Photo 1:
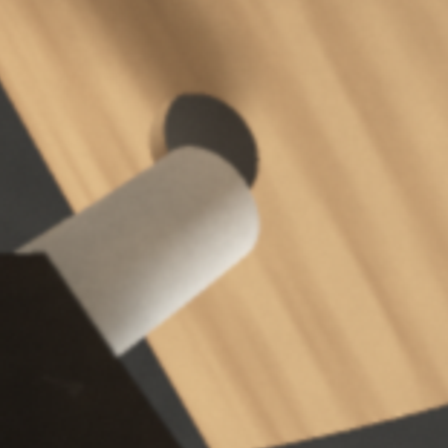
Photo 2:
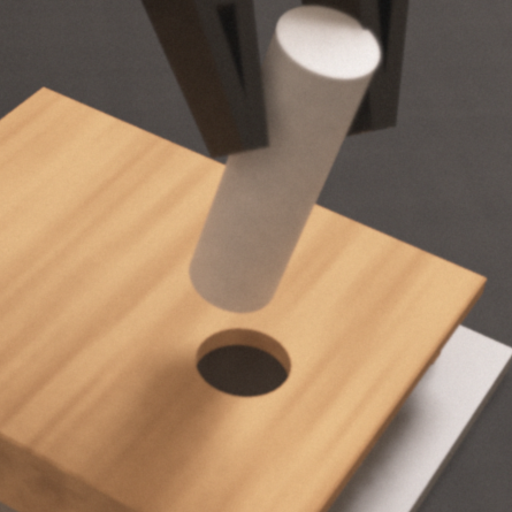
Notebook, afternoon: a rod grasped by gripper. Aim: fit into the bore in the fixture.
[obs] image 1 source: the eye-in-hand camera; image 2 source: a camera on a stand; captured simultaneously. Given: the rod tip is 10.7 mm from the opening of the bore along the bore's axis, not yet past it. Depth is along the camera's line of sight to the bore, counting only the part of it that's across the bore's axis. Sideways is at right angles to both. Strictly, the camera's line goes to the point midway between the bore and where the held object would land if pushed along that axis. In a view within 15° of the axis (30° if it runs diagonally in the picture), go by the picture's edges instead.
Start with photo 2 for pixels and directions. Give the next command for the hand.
Tilt the rod's rear end 10.6° to the left and 5.7° further from the camera, pivoting on its tip. Shift the rod 3 mm to the right and 5 mm nearer to the camera. Then guide it straight in.

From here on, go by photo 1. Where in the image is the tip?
[206, 204]

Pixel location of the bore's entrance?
[202, 151]

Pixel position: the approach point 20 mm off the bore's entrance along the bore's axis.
[102, 228]

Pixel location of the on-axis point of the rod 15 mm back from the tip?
[101, 280]

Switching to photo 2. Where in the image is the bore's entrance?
[243, 361]

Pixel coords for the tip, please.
[232, 277]

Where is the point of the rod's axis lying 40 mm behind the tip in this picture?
[319, 62]

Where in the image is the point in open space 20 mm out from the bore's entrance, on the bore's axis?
[257, 255]

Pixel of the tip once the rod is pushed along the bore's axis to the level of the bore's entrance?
[226, 333]

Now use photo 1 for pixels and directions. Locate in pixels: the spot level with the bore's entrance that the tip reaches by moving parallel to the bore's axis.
[252, 163]
